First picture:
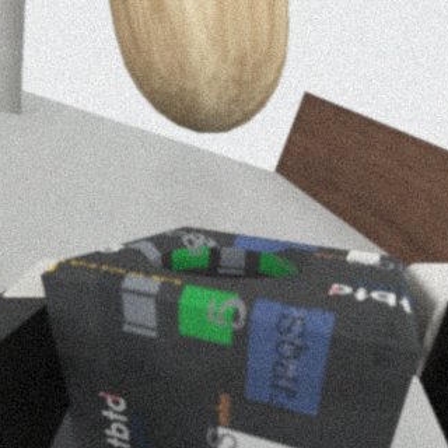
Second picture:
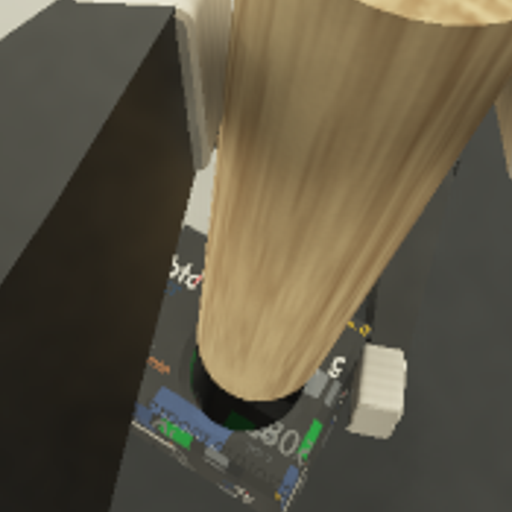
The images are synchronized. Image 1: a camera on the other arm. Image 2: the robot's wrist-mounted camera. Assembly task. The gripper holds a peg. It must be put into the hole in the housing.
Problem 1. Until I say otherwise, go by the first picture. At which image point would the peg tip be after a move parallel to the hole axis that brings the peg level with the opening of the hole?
(212, 250)

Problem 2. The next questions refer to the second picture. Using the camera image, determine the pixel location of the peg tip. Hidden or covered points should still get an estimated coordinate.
(258, 347)

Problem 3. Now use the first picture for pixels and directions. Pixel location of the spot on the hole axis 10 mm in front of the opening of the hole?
(229, 191)

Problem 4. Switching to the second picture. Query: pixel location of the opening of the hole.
(249, 365)

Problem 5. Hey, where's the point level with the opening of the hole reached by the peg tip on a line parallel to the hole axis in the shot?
(260, 371)

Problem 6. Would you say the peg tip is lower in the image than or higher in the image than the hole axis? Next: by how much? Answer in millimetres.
Lower, 1.1 mm

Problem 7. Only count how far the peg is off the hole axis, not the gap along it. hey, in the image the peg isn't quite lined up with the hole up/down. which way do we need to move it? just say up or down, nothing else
up

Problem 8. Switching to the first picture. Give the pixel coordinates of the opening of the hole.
(227, 252)

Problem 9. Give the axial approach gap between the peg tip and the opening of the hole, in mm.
18.1 mm

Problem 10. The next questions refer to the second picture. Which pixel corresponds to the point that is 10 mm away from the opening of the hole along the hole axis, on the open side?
(247, 352)

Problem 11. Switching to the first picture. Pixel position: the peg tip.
(213, 132)

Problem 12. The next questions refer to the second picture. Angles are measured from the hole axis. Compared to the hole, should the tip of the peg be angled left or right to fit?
Right.

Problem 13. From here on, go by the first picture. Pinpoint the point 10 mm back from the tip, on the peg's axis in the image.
(205, 50)

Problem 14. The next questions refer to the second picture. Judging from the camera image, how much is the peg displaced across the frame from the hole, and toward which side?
2.6 mm toward the right
